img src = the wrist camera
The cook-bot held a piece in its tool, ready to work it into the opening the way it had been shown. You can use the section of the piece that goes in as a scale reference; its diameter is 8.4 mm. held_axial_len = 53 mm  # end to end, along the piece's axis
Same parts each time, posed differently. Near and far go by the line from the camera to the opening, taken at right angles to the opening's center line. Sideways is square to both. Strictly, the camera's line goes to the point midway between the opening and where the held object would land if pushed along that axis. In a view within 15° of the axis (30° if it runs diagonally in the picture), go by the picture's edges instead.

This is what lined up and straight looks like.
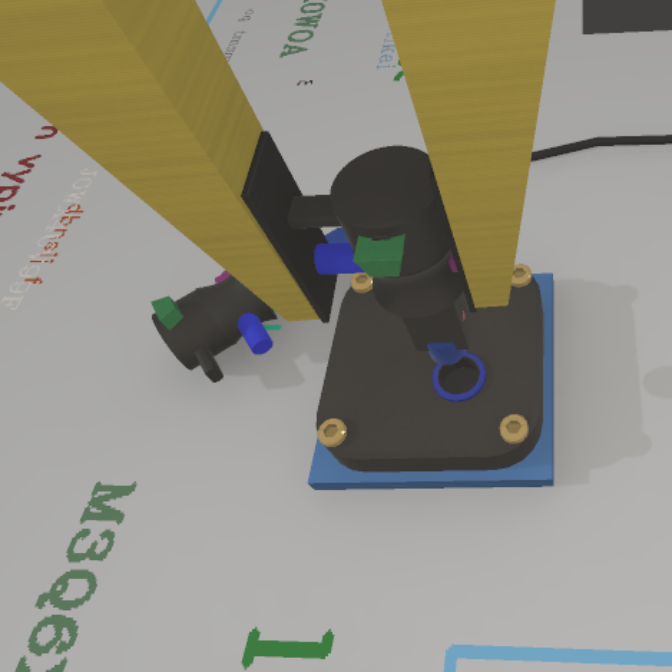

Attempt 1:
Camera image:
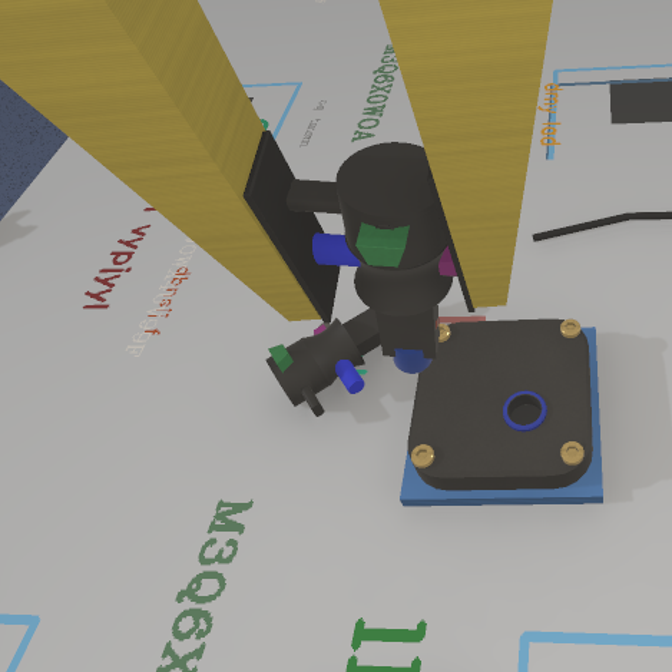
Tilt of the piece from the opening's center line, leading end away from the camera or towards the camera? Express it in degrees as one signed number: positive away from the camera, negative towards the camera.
3

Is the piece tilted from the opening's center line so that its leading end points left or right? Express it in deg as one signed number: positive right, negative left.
-9

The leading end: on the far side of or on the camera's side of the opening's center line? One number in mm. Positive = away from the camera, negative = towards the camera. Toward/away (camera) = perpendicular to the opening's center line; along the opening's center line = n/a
-8.3

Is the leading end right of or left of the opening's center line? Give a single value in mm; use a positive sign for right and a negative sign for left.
-22.7
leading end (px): [413, 359]
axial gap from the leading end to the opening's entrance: 49.6 mm
